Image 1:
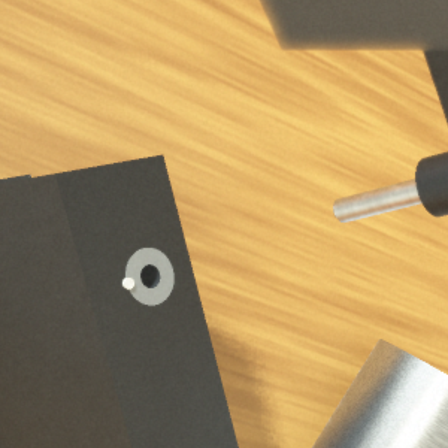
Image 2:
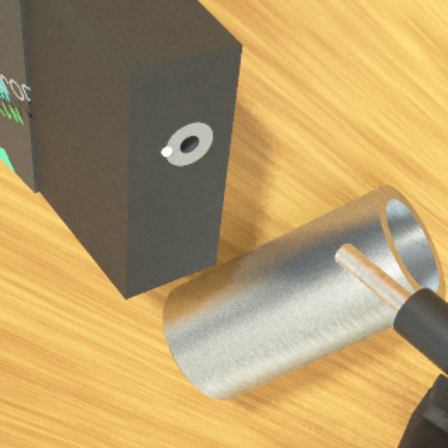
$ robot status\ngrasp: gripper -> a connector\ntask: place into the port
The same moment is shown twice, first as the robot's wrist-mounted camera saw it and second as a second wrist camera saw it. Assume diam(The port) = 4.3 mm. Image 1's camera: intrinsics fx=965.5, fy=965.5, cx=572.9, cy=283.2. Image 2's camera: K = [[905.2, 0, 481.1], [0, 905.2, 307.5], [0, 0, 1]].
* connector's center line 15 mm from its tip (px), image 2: (400, 300)
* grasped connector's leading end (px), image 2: (341, 250)
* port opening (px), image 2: (189, 144)
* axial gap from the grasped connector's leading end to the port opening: 41 mm
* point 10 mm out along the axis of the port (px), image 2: (218, 176)
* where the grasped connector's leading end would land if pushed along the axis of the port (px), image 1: (157, 234)
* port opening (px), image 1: (150, 276)

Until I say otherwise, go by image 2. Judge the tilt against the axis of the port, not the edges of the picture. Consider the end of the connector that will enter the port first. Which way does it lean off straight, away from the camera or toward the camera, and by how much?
Away from the camera, 2°
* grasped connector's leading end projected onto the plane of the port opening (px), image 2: (210, 111)

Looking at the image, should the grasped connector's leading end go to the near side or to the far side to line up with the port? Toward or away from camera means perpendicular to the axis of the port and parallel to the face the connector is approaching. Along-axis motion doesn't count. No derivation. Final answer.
far side
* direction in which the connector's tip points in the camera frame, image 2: [-0.73, -0.58, 0.36]

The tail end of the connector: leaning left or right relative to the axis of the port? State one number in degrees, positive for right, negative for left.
+6
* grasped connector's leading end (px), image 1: (338, 211)

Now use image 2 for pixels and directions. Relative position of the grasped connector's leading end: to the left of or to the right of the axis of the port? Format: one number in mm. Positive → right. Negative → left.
+7

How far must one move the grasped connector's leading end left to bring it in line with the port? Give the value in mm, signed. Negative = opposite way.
+7
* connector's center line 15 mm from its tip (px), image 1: (416, 191)
